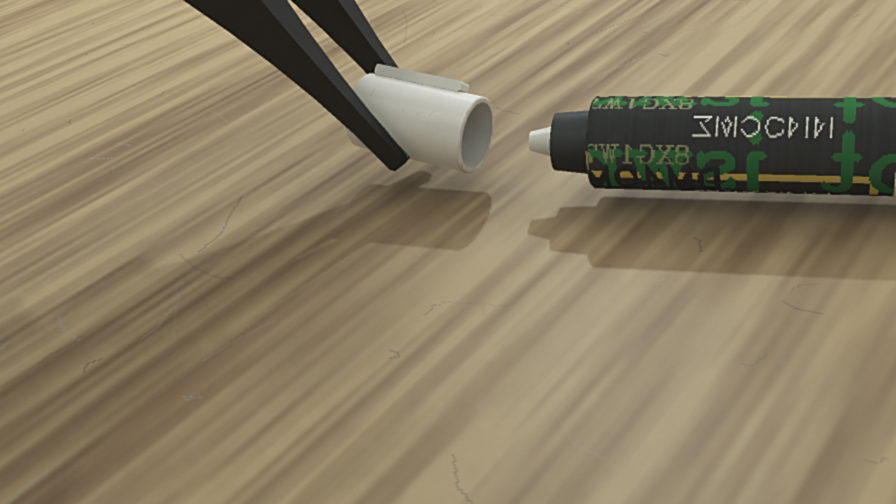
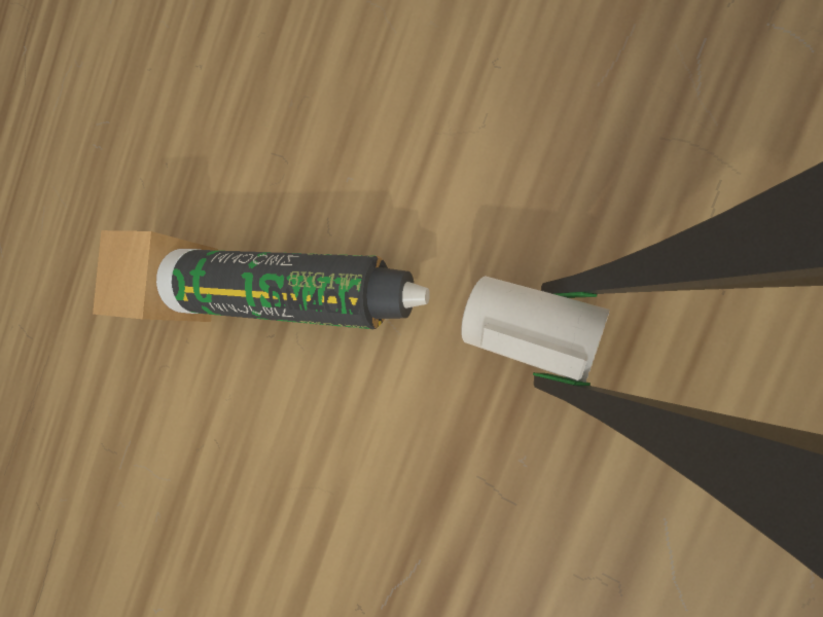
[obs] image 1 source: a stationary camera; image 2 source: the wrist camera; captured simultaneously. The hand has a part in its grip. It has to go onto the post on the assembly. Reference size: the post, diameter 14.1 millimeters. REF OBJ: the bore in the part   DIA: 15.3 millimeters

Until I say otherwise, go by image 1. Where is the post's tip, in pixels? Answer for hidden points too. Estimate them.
(530, 141)
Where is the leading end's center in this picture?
(477, 135)
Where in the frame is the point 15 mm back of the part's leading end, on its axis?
(419, 122)
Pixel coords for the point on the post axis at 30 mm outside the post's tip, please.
(402, 139)
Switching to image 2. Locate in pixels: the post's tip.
(427, 296)
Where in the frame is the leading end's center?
(475, 309)
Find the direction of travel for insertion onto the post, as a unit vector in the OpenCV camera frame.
[-0.95, -0.08, 0.31]
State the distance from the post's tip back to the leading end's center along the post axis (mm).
13.1 mm
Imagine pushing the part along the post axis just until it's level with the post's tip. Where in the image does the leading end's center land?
(426, 306)
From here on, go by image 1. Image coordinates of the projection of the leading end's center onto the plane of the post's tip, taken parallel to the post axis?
(533, 136)
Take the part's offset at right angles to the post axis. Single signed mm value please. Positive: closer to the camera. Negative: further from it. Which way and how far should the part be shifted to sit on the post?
2.4
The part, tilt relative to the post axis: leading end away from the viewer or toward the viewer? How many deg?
Toward, 10°
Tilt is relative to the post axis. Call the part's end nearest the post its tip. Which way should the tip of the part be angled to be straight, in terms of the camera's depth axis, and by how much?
Away from the camera, 10°
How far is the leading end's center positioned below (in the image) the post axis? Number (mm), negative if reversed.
-1.1
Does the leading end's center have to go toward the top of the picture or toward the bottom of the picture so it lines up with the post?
Down
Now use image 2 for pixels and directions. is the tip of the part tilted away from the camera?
yes
